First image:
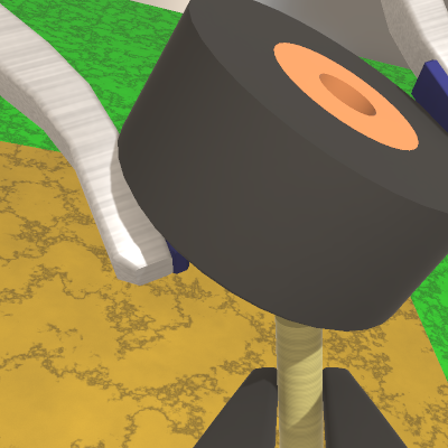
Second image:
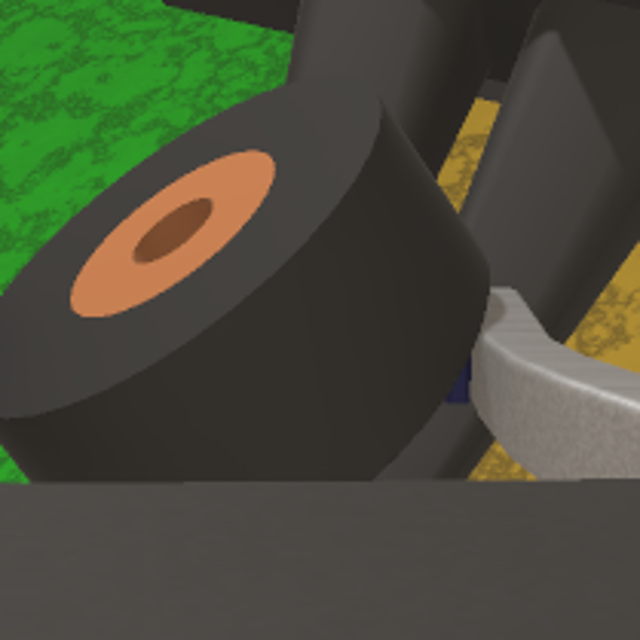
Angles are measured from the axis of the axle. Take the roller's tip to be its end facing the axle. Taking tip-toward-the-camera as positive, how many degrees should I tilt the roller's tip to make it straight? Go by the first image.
9 degrees
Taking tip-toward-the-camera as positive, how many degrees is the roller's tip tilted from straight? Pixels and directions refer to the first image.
-9 degrees
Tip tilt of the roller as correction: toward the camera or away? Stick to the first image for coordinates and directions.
As correction, the tip should be tilted 9° toward the camera.
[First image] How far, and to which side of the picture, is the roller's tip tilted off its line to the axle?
33° to the left
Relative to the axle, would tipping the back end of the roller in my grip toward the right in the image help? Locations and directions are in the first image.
No
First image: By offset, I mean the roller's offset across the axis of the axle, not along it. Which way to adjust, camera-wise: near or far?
Far.
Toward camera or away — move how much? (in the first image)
1 mm away from the camera.
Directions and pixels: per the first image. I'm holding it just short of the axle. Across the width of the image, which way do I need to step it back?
To the right.
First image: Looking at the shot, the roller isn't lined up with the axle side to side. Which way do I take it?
Right
